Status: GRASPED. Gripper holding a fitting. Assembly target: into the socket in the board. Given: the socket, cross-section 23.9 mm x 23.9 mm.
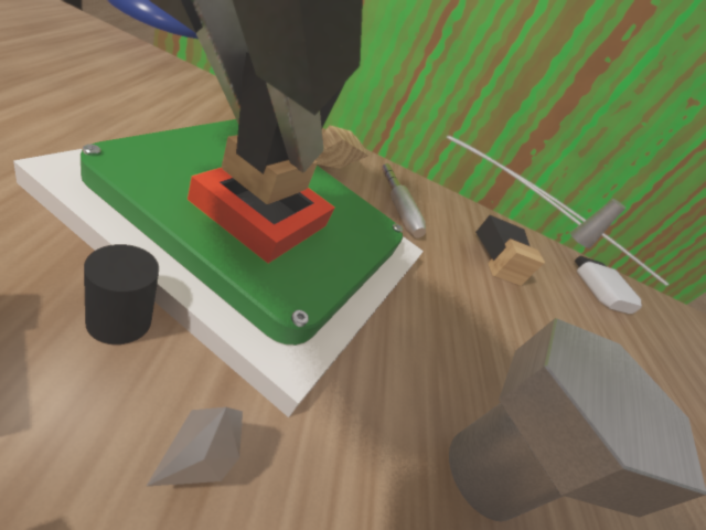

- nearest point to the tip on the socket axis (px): (275, 176)
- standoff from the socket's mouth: 7.6 mm

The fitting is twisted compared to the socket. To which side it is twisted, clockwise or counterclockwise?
Clockwise

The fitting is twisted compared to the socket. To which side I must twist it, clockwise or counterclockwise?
Counterclockwise
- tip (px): (265, 180)

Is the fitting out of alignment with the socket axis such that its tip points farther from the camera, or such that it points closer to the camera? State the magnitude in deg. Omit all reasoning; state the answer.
closer, 1°

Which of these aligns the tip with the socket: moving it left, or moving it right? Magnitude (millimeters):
right, 2.6 mm

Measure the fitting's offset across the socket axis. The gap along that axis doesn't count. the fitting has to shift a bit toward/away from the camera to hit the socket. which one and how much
away, 5.0 mm

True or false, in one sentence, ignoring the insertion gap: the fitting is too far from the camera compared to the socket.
False, it is not too far from the camera.
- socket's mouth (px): (269, 193)
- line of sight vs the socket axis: 57°
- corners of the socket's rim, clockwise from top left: (221, 182), (265, 167), (312, 202), (273, 222)
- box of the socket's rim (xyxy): [221, 167, 312, 222]

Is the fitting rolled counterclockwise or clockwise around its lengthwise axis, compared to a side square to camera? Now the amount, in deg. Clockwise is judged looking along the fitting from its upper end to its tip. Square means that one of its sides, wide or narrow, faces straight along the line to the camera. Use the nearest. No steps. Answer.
clockwise, 35°
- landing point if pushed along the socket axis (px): (260, 197)

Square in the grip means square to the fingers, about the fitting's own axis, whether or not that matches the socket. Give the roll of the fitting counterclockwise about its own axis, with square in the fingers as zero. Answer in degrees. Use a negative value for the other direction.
-4
